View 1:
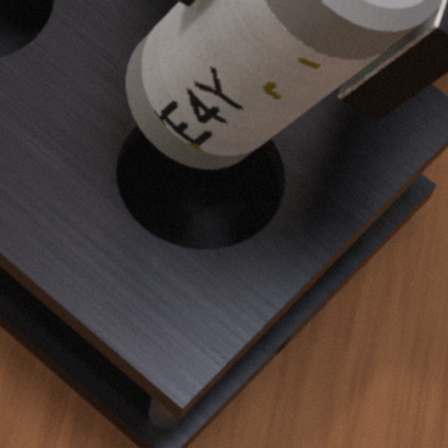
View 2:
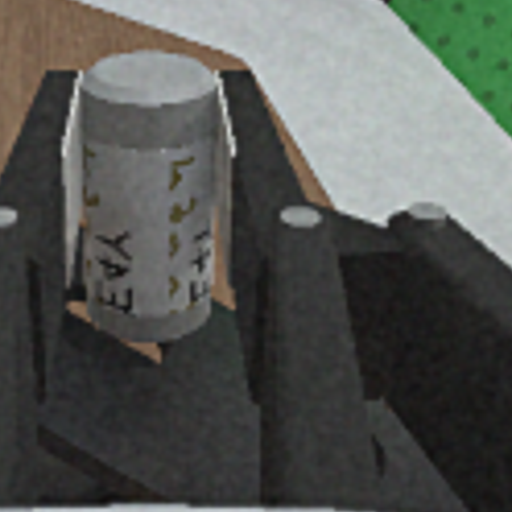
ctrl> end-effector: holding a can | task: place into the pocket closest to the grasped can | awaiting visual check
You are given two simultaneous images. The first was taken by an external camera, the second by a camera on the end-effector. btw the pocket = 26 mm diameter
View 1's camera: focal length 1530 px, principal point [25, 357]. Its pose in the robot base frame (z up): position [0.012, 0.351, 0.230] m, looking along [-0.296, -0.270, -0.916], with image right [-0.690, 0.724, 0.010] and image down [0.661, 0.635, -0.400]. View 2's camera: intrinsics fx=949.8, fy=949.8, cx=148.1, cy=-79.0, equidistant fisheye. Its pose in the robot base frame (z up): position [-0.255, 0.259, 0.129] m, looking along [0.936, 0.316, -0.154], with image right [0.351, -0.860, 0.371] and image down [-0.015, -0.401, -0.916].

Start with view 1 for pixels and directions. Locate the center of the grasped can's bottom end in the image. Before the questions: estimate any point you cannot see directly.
[190, 101]
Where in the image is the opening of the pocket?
[200, 174]
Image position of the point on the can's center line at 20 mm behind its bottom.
[256, 43]
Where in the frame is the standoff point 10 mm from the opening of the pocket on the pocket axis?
[208, 140]
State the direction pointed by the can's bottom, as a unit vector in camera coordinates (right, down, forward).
[-0.36, 0.25, 0.90]
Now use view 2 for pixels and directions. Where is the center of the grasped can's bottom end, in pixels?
[148, 314]
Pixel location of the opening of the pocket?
[109, 325]
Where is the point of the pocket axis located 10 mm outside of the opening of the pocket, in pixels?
[128, 286]
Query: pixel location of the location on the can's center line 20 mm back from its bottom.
[148, 223]
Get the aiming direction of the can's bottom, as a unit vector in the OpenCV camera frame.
[0.00, 0.98, 0.17]
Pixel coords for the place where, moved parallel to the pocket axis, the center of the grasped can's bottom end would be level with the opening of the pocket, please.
[131, 349]
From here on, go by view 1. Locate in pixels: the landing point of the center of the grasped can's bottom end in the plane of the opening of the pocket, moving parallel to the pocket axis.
[184, 133]
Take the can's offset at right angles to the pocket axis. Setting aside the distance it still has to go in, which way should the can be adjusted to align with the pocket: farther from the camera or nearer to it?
Nearer
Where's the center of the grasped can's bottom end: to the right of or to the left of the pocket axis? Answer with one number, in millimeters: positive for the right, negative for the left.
-3.7
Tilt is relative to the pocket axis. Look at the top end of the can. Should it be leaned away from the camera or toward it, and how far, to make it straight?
Away from the camera, 3.0 degrees
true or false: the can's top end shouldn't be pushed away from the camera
false
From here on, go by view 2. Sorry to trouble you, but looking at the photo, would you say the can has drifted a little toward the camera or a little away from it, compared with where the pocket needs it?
toward
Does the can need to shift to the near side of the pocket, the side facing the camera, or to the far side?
far
